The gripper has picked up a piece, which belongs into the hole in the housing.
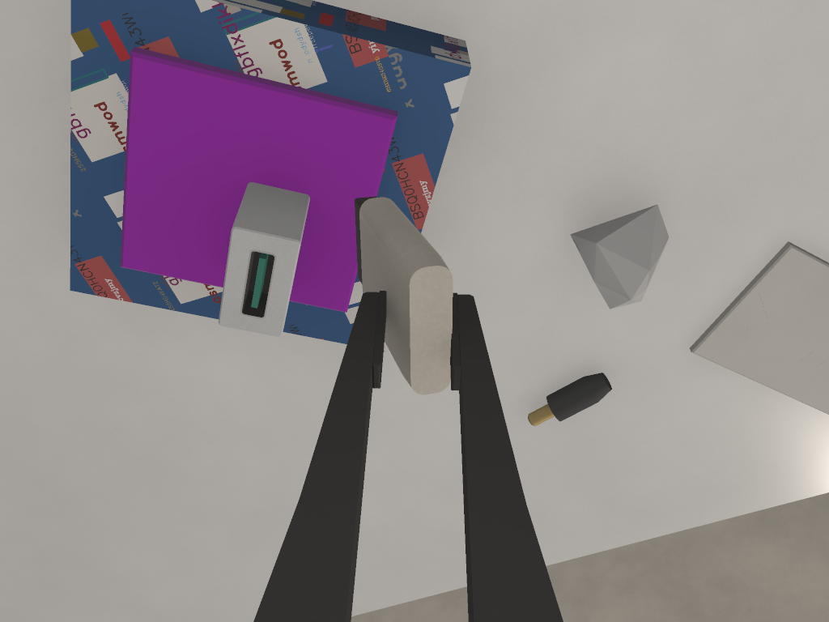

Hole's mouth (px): (257, 285)
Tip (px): (367, 238)
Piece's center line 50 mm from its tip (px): (426, 325)
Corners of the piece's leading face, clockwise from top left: (354, 198), (377, 195), (380, 275), (357, 278)
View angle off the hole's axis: 35.1°
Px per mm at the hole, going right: 3.8
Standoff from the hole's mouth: 11.6 mm
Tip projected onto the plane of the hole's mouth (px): (369, 214)
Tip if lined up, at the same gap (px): (251, 310)
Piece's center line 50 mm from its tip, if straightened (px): (358, 371)
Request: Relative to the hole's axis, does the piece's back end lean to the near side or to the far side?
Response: Near side
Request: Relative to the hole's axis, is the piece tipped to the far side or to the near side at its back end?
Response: Near side
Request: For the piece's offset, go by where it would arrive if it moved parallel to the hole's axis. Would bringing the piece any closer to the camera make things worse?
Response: Yes
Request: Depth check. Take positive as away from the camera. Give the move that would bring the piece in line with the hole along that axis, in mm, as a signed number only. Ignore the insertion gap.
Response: +27.8
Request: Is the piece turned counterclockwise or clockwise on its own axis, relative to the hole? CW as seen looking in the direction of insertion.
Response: Counterclockwise
